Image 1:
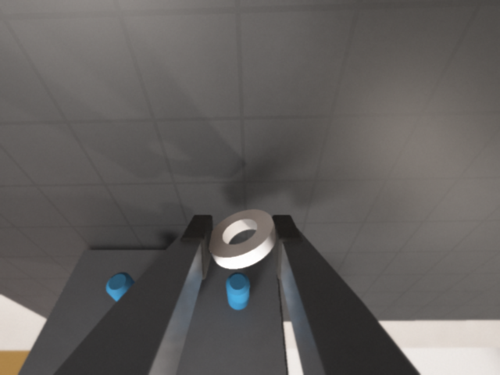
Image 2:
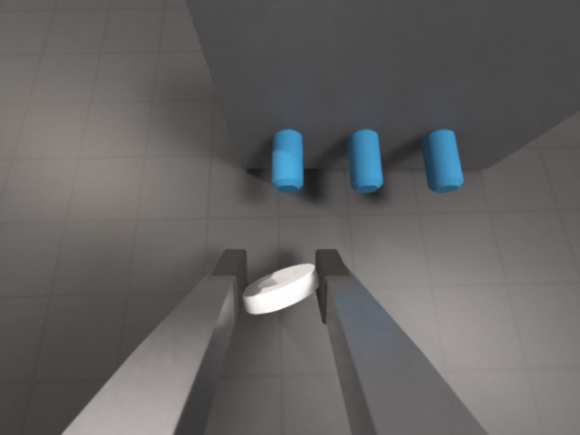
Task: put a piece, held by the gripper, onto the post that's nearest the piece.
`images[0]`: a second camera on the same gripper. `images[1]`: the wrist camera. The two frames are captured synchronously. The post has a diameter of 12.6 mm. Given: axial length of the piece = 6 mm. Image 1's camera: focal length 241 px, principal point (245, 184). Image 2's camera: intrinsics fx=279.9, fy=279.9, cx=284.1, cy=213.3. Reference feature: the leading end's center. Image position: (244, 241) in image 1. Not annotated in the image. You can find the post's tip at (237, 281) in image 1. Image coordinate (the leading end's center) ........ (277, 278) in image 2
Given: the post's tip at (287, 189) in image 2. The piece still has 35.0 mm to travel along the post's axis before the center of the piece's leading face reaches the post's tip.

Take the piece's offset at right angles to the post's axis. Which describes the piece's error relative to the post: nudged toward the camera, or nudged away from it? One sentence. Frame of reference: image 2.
It's nudged away from the camera.

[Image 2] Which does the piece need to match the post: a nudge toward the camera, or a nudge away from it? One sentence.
It needs a nudge toward the camera.

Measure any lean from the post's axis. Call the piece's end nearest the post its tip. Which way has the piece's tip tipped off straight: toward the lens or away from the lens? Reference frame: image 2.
Toward the lens, by 17°.

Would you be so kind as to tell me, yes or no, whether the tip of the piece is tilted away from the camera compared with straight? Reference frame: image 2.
No

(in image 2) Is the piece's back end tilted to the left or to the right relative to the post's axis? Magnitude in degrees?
20° right

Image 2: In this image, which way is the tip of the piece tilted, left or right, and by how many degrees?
Left, 20 degrees

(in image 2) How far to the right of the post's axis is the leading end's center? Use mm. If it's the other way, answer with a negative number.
-3.7
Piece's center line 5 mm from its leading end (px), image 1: (240, 232)
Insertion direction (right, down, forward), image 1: [0.00, 0.71, 0.70]
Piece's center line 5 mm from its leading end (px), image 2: (282, 291)
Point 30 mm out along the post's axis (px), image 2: (287, 264)
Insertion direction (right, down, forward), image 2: [0.00, -0.96, 0.29]
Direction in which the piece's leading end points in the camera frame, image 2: [-0.34, -0.94, -0.01]
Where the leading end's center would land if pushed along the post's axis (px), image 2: (278, 191)
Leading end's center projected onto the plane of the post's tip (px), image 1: (244, 277)

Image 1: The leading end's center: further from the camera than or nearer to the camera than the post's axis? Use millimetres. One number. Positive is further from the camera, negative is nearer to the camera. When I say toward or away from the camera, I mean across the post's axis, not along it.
2.3
